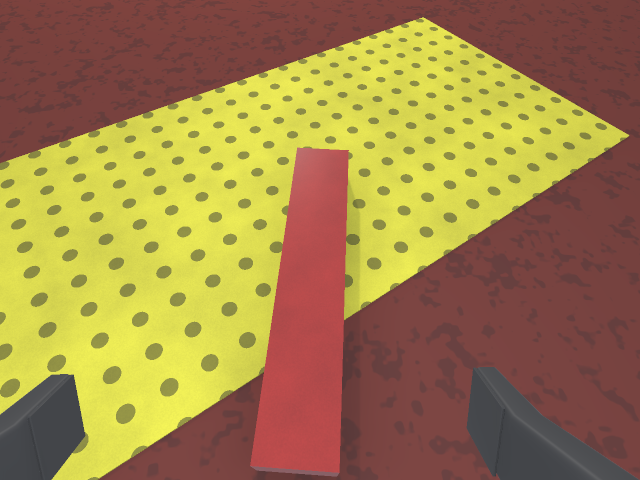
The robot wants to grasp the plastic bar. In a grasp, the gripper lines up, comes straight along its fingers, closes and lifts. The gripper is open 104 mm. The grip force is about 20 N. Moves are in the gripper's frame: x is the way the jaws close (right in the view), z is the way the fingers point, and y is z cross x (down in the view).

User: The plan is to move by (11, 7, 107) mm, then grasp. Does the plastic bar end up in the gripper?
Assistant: Yes.

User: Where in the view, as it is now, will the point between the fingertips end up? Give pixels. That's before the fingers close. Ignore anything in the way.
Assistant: (314, 283)

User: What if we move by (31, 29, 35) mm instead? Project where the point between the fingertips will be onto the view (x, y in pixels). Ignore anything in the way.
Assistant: (370, 404)

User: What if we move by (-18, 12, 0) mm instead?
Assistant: (211, 442)
